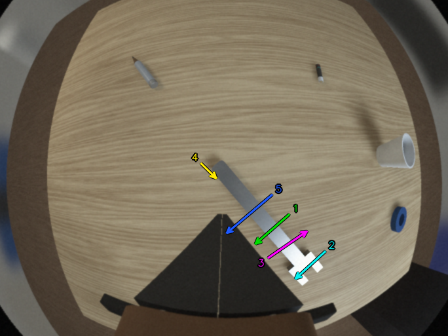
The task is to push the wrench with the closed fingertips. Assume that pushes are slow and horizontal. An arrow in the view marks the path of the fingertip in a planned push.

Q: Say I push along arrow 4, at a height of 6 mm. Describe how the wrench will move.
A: It slides along with almost no turn.
